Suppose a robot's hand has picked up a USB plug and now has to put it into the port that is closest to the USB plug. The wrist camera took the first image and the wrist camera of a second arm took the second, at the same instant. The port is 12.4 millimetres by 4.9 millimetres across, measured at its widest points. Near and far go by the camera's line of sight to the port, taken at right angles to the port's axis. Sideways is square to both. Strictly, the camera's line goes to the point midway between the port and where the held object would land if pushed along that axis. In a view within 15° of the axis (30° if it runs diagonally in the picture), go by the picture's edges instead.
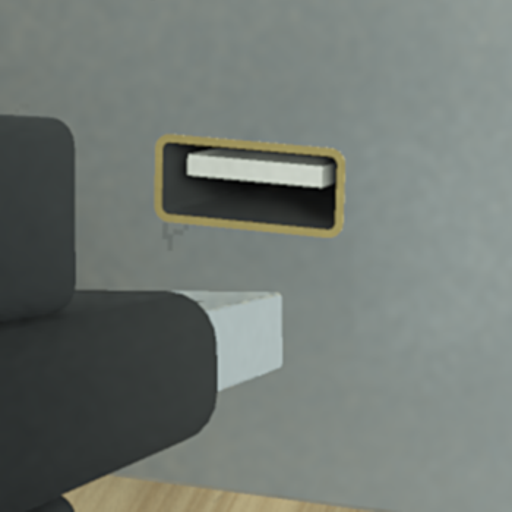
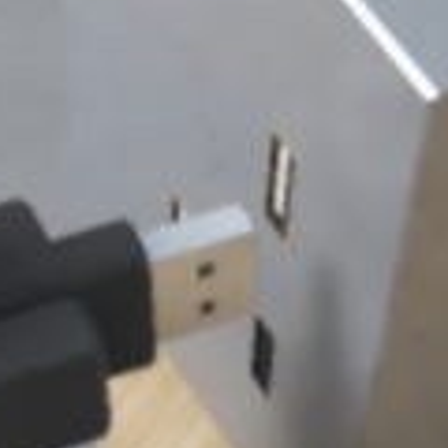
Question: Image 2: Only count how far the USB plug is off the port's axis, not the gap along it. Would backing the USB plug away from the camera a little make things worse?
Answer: No
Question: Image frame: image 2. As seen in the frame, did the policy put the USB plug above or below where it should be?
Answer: Below
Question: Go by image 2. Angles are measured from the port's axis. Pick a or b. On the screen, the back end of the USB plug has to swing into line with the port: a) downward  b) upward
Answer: a
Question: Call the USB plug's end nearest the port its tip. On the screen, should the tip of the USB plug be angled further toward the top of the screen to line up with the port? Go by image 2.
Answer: Yes
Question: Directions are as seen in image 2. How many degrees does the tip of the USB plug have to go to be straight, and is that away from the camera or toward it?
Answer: 5°, away from the camera
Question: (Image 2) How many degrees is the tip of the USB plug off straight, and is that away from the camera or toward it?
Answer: 5°, toward the camera
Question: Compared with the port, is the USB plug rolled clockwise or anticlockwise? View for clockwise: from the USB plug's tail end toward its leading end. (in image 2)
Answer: anticlockwise
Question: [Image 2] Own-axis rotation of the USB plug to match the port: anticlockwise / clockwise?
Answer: clockwise
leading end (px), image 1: (190, 328)
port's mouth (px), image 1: (248, 185)
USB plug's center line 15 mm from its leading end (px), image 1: (22, 373)
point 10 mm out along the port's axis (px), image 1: (167, 208)
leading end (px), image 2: (247, 259)
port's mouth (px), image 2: (279, 188)
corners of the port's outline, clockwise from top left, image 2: (272, 130), (295, 161), (286, 244), (264, 214)
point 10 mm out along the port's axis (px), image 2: (199, 221)
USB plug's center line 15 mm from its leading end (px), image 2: (116, 301)
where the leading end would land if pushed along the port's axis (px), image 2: (315, 231)
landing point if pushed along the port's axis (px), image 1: (255, 296)
